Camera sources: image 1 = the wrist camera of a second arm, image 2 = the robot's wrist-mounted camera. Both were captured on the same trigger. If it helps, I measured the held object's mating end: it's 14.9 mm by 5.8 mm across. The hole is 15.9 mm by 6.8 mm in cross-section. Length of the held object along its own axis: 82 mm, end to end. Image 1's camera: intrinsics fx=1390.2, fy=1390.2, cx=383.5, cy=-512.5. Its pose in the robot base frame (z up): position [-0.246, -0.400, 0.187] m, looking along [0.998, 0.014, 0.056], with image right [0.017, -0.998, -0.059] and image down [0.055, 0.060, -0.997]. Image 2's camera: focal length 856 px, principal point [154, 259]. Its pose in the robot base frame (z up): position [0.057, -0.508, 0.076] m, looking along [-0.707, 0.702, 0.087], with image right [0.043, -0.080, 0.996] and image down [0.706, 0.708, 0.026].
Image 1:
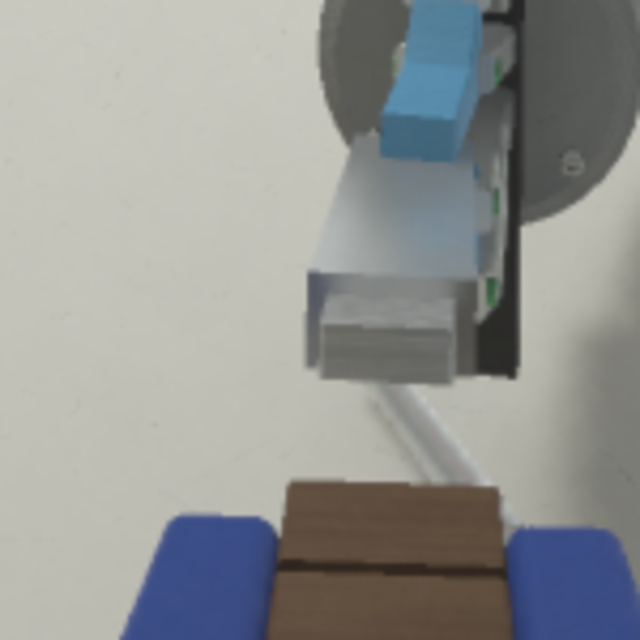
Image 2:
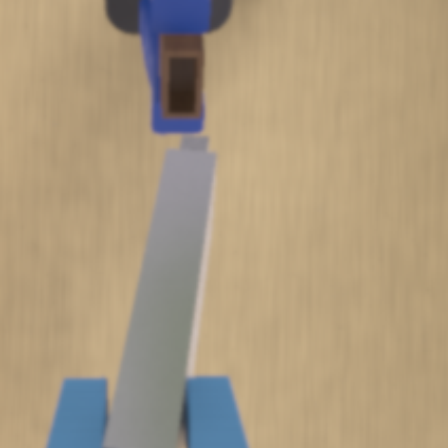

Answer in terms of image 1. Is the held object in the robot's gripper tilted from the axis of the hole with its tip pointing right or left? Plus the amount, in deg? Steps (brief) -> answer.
Tip at [386, 354]
50 mm back along its center line: [405, 225]
If it were straight, that would be at [392, 169]
The difference has a component of 14.7 px right
At about 6.9 px/mm, that's 14.7 / 6.9 = 2.1 mm
Its rear end leans asin(2.1 / 50) = 2° that way, so its tip points left
Final answer: Left, 2°

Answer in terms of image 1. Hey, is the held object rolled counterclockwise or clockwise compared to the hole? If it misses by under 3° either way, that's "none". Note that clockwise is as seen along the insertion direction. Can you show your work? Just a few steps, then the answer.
Across its tip, its midline runs from [322, 351] to [451, 357]
Matched to the hole, that would run from [322, 351] to [451, 357]
So it's rolled about 0°
Final answer: none

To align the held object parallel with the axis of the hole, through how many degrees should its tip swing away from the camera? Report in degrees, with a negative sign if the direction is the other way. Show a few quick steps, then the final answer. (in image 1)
Tip at [386, 354]
50 mm back along its center line: [405, 225]
If it were straight, that would be at [392, 169]
The difference has a component of 53.1 px away from the camera
At about 7.17 px/mm, that's 53.1 / 7.17 = 7.4 mm
Its rear end leans asin(7.4 / 50) = 9° that way, so its tip points toward the camera
Final answer: 9

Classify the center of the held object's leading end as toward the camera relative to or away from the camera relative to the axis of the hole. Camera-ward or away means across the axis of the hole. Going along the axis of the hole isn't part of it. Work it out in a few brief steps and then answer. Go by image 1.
Image 1: tip at [386, 354], hole at [392, 541]
Image 2: tip at [194, 162], hole at [182, 86]
Let g be the gap along the axis, d the offset away from image 1's camera, and s the offset to the right in image 1
s ≈ -1.0 mm
In image 1 it looks 16.3 mm out along the axis: 0.54 g - 0.84 d - 0.01 s = 16.3
In image 2 it looks 1.5 mm across the axis (right is positive): -1.0 d + 0.07 s = 1.5
Solving: g = 27.7 mm, d = -1.6 mm
Final answer: Toward

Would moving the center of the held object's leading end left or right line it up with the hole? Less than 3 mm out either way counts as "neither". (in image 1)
neither

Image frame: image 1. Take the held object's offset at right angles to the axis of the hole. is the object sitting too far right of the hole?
no
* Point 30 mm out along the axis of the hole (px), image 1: [395, 360]
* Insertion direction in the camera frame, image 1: [-0.02, -0.08, -1.00]
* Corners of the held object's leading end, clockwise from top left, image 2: [182, 134], [208, 136], [206, 189], [181, 187]
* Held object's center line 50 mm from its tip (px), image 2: [166, 331]
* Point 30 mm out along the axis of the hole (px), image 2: [187, 164]
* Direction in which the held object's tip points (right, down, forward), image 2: [0.13, -0.67, 0.73]
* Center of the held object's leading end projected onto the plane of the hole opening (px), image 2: [189, 89]
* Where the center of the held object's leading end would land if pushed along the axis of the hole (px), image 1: [381, 522]
